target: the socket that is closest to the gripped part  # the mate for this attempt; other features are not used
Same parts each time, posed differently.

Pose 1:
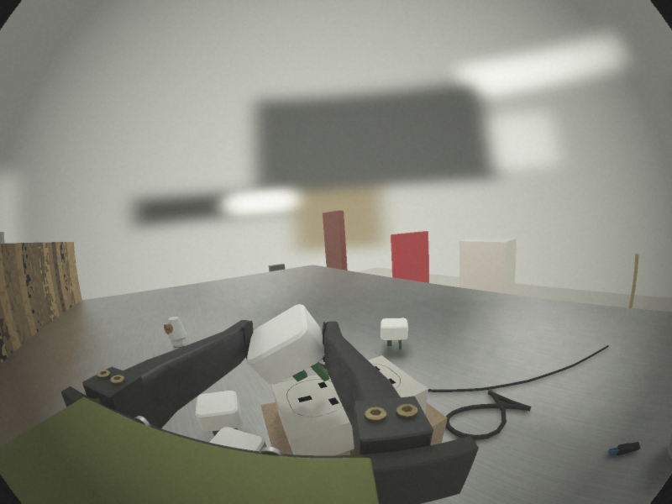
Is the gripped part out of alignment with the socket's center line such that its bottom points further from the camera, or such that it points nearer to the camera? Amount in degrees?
Further, 10°
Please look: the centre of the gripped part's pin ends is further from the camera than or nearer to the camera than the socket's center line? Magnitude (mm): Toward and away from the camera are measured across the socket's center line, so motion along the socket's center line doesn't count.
Nearer, 0.1 mm
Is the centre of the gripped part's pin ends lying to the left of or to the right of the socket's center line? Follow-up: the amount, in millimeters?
Right, 0.1 mm
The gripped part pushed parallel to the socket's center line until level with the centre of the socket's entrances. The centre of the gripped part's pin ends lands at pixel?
[315, 396]
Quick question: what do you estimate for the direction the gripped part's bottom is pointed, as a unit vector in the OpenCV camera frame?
[0.49, 0.82, 0.30]
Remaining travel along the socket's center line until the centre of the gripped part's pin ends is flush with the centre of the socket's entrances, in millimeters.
20.6 mm

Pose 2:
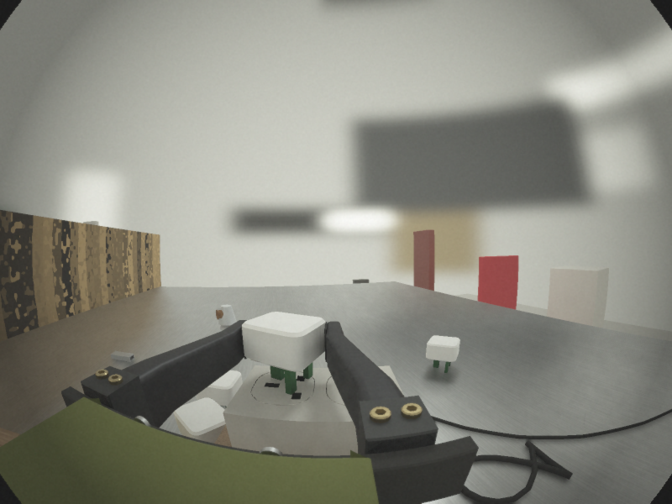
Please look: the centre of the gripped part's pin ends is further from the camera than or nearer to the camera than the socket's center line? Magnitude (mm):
Further, 5.7 mm
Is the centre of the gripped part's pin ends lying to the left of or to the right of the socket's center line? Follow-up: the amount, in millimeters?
Right, 2.6 mm
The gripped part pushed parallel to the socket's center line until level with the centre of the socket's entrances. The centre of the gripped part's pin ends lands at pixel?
[287, 381]
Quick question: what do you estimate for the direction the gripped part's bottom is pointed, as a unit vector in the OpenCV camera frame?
[0.00, 1.00, 0.01]
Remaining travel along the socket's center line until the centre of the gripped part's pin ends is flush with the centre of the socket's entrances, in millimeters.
0.4 mm

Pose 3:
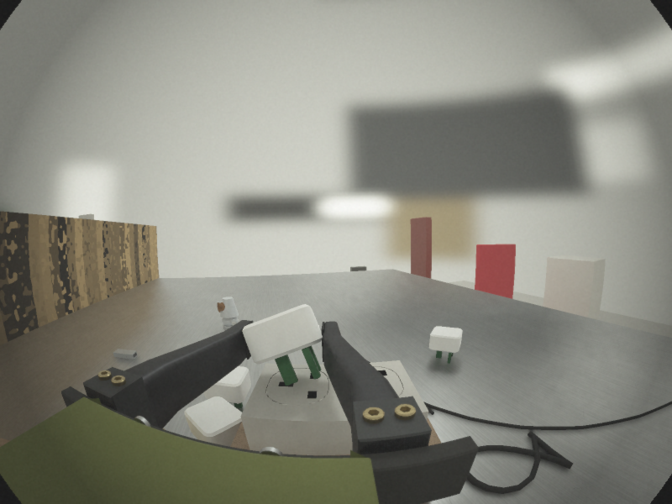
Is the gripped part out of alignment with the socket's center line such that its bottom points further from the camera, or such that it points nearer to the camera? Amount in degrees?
Nearer, 23°
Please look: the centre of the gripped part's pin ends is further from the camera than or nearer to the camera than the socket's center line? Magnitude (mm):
Nearer, 3.3 mm
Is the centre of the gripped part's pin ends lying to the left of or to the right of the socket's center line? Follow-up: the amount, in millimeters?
Right, 3.8 mm
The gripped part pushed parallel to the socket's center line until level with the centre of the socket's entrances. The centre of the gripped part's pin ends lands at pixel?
[304, 387]
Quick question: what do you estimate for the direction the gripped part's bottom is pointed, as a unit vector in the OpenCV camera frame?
[0.38, 0.89, -0.26]
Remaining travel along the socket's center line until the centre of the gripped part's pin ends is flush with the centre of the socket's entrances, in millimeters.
5.9 mm

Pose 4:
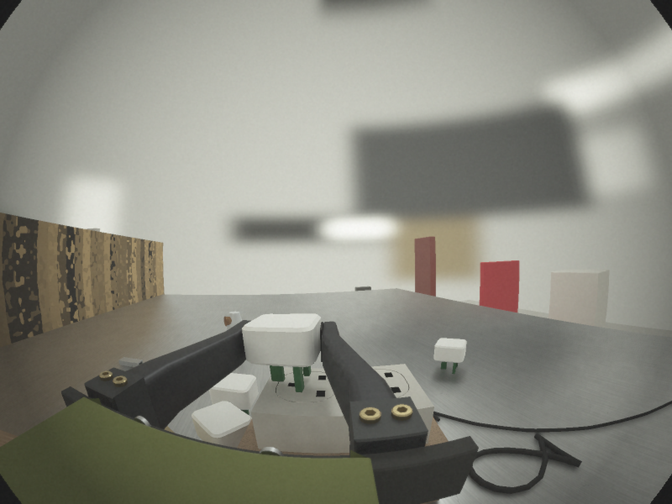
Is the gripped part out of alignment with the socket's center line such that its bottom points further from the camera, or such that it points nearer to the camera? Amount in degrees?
0°
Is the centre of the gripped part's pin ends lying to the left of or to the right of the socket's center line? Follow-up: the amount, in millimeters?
Left, 10.8 mm
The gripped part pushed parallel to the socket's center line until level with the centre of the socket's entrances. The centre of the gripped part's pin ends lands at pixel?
[290, 385]
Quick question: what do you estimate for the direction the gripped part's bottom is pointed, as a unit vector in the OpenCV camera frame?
[0.06, 1.00, -0.03]
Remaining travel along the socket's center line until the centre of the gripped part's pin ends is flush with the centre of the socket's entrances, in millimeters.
3.2 mm

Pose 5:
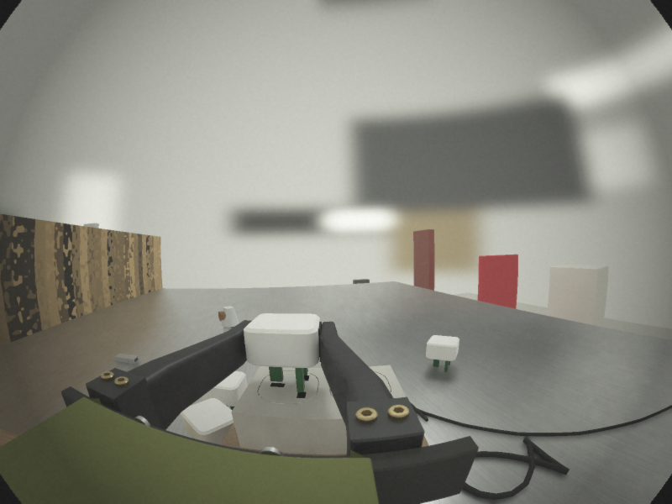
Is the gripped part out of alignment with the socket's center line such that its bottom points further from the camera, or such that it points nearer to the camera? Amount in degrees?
0°
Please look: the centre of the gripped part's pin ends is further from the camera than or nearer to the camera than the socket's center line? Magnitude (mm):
0.0 mm
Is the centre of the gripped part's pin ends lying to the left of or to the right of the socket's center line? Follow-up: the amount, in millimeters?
0.0 mm
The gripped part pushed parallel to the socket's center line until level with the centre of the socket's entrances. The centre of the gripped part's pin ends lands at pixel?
[288, 385]
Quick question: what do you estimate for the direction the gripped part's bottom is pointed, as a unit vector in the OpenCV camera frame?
[0.02, 1.00, 0.01]
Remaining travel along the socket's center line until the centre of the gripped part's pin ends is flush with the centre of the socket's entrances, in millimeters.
3.5 mm

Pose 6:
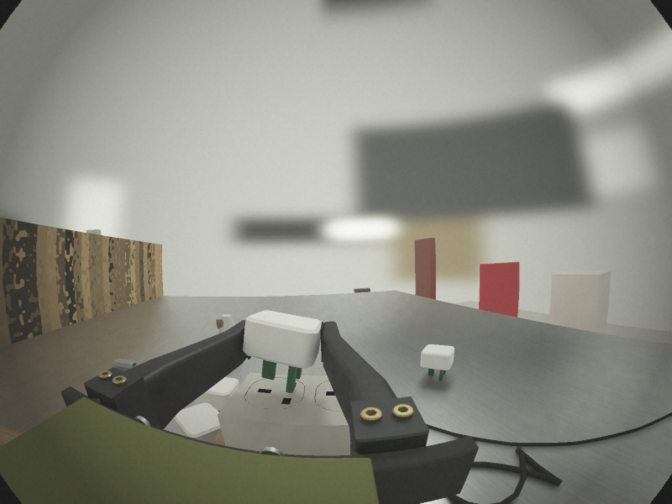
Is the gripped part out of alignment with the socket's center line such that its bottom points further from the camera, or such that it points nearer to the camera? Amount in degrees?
Nearer, 1°
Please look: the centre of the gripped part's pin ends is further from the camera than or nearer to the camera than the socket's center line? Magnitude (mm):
Nearer, 4.5 mm
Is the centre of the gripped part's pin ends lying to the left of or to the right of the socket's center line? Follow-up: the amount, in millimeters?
Right, 3.3 mm
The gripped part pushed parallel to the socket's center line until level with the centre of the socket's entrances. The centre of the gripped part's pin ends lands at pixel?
[280, 394]
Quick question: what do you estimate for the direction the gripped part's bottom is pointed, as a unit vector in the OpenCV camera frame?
[-0.15, 0.98, -0.10]
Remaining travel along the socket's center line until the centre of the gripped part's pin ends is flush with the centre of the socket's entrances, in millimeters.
10.8 mm

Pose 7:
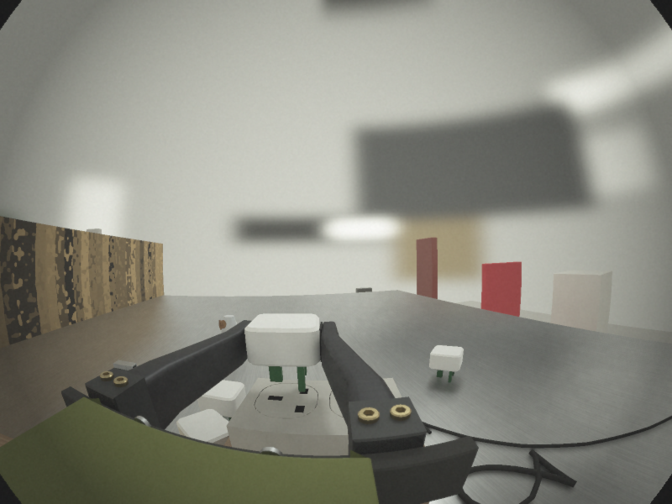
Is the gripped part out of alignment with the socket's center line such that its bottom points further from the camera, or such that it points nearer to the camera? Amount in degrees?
Further, 1°
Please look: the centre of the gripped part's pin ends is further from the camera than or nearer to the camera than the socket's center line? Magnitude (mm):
Further, 7.5 mm
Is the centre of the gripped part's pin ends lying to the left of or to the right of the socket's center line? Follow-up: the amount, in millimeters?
Right, 1.9 mm
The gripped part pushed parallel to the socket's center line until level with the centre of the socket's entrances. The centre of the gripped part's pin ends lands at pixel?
[289, 392]
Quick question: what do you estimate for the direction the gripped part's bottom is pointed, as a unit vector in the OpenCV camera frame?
[0.02, 1.00, -0.02]
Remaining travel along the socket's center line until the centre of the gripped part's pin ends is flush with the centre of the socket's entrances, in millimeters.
9.1 mm

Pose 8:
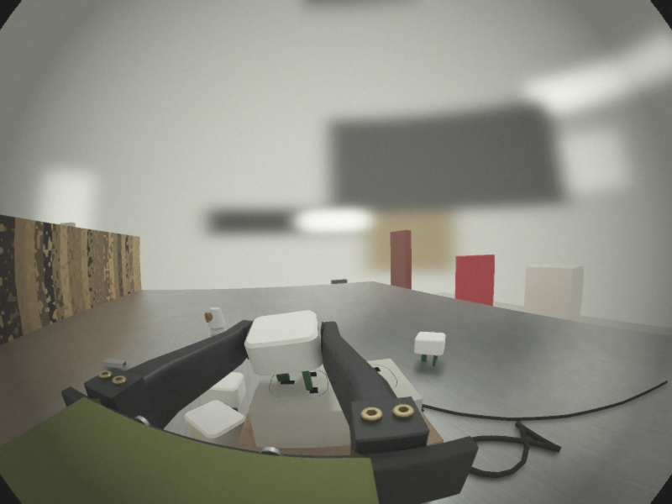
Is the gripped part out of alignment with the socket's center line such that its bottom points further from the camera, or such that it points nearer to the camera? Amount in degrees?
Further, 11°
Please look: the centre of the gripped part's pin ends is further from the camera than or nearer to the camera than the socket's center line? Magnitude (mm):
Further, 1.4 mm
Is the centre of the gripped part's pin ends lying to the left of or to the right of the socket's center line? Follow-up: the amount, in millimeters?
Left, 2.3 mm
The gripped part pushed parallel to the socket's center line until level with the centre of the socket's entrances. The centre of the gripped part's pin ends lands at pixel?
[295, 381]
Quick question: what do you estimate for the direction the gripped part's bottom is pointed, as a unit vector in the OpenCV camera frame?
[0.12, 0.97, 0.21]
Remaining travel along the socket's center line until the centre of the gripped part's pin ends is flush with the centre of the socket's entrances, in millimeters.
2.3 mm
